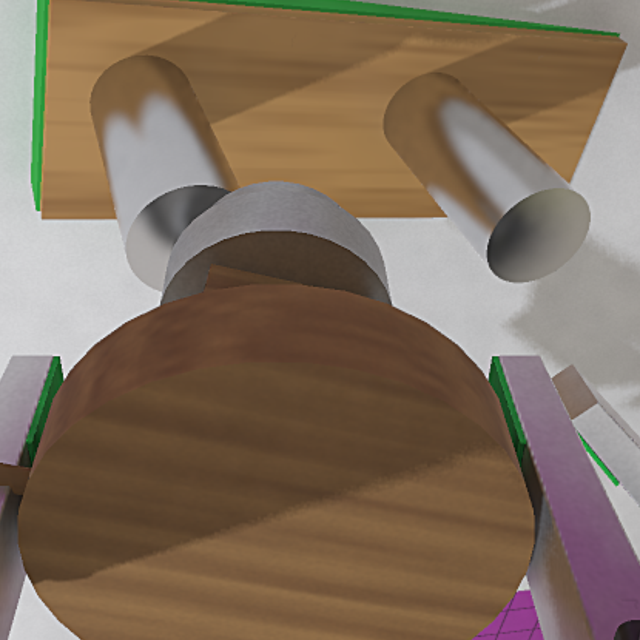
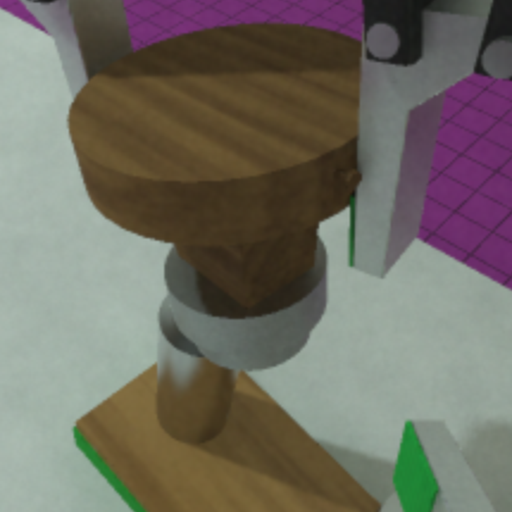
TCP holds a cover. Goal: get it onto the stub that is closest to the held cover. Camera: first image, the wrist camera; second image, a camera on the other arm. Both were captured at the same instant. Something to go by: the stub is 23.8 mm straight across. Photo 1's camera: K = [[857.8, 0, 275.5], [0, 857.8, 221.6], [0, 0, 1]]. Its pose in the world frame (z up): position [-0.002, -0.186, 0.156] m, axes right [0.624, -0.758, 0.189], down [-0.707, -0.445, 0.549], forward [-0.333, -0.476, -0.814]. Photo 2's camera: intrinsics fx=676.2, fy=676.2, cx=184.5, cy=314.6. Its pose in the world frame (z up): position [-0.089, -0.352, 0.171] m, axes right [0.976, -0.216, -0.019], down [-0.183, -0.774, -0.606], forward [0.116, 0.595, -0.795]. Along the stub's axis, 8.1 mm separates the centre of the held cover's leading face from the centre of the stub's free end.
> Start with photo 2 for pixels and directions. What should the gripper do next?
Tilt the cover's back end 13° right and 10° to the near side, pivoting on its leading end. Shift the cover 12.0 mm left and 5.4 mm to the far side. Then guide it straight on.
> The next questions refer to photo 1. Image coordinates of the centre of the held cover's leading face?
[276, 252]
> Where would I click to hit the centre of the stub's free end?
[192, 242]
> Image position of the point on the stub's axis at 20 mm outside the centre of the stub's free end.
[218, 313]
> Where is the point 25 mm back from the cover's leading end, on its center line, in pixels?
[276, 346]
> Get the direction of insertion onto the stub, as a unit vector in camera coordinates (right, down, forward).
[-0.28, -0.55, 0.78]
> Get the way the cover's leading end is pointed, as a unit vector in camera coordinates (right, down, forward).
[0.00, -0.53, 0.85]
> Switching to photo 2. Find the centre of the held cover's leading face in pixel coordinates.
[251, 326]
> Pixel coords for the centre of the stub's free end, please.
[204, 317]
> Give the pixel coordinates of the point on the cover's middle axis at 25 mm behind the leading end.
[242, 246]
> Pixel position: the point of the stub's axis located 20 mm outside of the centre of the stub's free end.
[210, 271]
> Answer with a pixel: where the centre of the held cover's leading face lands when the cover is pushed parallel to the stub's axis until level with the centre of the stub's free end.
[247, 343]
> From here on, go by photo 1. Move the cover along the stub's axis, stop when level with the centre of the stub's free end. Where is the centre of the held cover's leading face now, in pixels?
[263, 226]
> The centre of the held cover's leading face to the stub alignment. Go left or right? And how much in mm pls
12.8 mm left
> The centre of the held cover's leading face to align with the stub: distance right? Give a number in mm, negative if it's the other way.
-12.8
